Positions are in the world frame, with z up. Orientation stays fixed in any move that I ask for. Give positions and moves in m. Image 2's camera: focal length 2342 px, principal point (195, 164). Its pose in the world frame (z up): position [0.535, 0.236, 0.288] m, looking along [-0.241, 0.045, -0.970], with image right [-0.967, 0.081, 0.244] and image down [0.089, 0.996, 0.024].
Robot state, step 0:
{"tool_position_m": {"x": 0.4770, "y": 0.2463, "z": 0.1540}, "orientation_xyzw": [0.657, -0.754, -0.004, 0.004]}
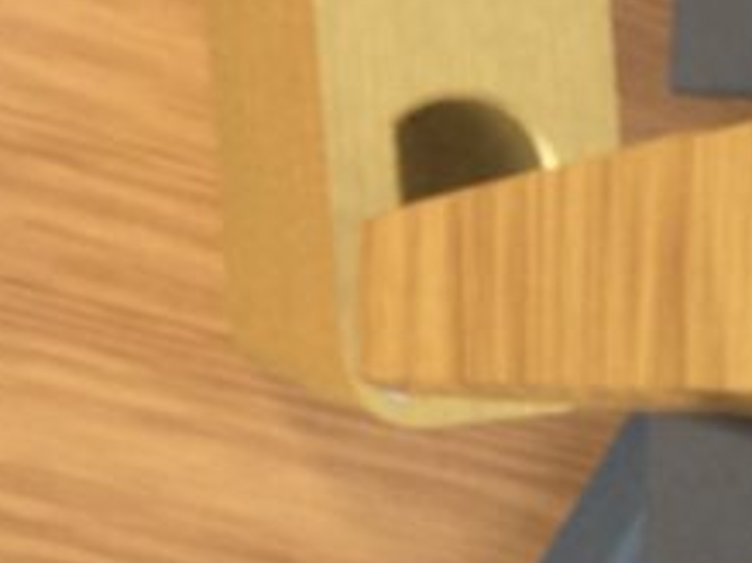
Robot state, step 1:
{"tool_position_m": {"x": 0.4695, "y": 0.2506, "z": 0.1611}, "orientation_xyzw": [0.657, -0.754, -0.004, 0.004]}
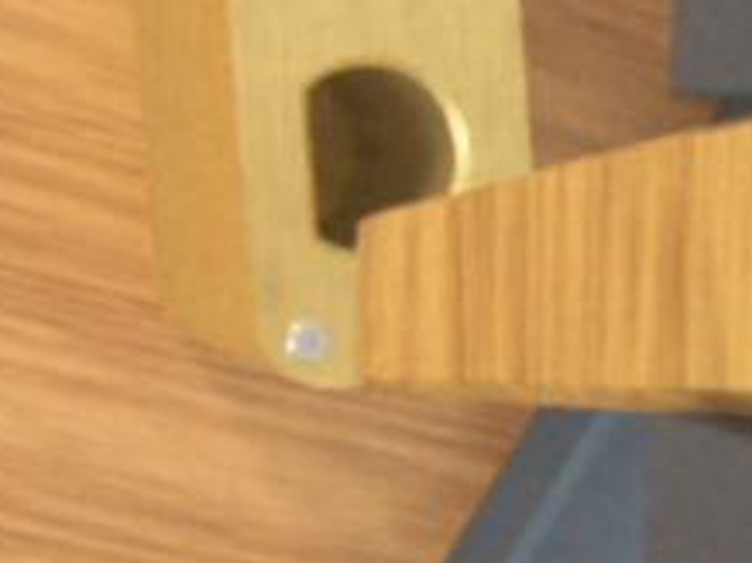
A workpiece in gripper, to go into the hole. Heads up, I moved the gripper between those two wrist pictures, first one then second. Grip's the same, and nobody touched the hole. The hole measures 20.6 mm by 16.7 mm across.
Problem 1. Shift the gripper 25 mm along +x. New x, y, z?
{"x": 0.4945, "y": 0.2506, "z": 0.1611}
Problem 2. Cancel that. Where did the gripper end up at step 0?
{"x": 0.4770, "y": 0.2463, "z": 0.1540}
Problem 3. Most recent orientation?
[0.657, -0.754, -0.004, 0.004]
